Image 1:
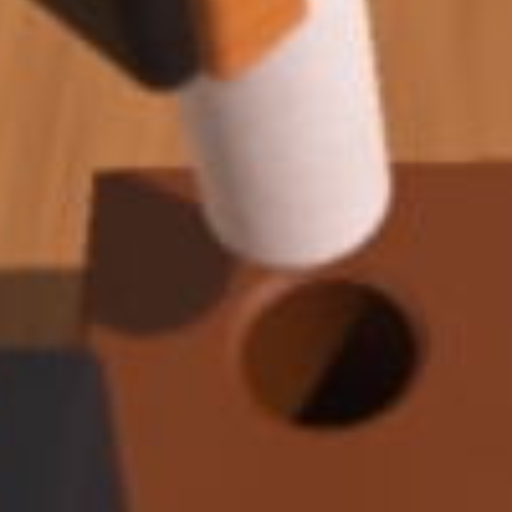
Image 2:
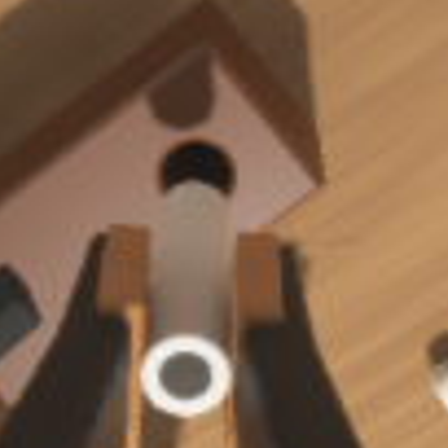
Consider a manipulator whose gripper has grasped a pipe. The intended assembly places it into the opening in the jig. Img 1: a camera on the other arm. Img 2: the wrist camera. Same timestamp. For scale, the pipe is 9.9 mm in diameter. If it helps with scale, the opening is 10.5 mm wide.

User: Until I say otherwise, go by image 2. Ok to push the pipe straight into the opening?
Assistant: Yes. It's lined up and straight, so slide it straight in.
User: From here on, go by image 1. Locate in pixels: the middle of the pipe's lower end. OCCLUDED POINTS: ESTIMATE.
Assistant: (295, 189)
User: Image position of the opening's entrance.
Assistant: (327, 345)
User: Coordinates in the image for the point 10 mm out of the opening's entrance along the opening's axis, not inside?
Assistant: (308, 251)
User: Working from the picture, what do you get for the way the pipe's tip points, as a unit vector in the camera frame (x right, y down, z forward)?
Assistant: [0.03, 0.46, 0.89]
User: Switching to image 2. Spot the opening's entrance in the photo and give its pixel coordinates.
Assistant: (196, 176)
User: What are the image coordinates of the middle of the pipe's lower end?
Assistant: (193, 215)
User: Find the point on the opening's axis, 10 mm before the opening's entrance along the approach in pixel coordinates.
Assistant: (194, 200)
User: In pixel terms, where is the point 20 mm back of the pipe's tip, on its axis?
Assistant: (190, 274)
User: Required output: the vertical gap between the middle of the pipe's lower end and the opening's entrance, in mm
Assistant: 15.9 mm
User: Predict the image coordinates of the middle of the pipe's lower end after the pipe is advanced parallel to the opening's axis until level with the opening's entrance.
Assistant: (196, 176)
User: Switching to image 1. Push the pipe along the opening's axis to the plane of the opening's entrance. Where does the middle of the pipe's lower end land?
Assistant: (327, 345)
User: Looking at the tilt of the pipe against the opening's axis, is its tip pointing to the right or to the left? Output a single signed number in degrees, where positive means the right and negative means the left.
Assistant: 0
